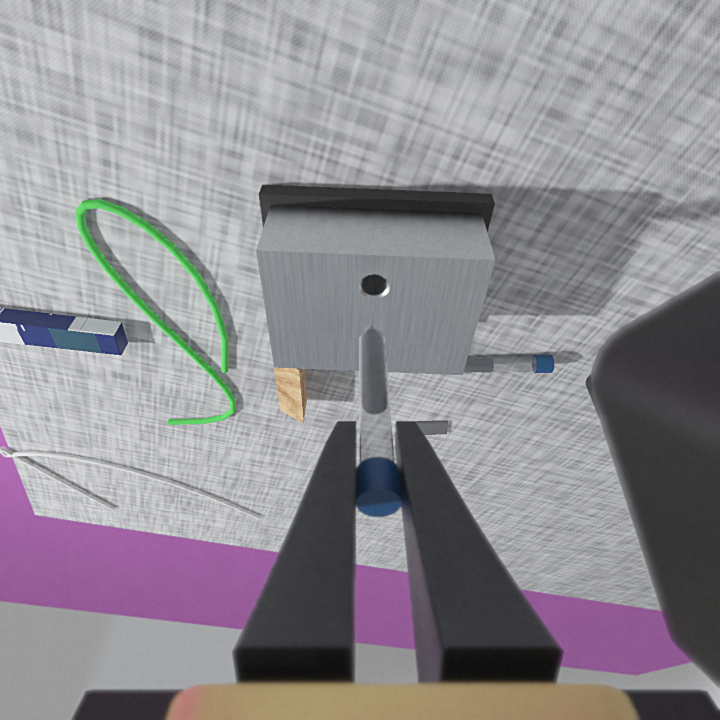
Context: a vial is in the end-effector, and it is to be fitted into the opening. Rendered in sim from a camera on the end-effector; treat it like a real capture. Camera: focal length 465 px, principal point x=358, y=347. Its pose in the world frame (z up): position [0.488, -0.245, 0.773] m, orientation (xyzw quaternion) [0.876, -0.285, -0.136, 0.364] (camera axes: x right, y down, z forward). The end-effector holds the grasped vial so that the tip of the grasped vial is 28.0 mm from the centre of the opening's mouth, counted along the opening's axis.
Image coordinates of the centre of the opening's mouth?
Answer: x=374, y=286
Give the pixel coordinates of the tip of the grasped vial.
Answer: x=371, y=326
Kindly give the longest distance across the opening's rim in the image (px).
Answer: 26 px
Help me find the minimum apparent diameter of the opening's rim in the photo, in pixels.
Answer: 21 px
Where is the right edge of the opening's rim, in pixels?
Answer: x=387, y=286
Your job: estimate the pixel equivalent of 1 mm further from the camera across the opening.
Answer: 1.7
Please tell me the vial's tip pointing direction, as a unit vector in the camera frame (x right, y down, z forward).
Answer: [0.00, -0.59, 0.81]
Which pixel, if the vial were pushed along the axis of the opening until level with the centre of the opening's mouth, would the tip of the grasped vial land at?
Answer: x=372, y=286
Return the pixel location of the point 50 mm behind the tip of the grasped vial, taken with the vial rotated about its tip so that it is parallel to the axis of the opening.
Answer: x=370, y=423
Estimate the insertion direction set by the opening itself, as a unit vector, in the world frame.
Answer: [0.00, 0.00, -1.00]
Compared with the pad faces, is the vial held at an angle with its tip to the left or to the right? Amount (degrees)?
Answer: 0 degrees
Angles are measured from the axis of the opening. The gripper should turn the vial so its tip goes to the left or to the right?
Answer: So the tip goes to the right.
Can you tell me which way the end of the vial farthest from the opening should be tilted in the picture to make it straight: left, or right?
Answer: Left
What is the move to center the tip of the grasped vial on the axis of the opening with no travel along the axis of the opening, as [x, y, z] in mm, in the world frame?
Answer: [0.7, -0.7, 0.0]
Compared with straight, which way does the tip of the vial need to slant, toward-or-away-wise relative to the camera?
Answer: Toward the camera
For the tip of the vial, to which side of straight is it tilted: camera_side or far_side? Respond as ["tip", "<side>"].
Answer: ["tip", "far_side"]
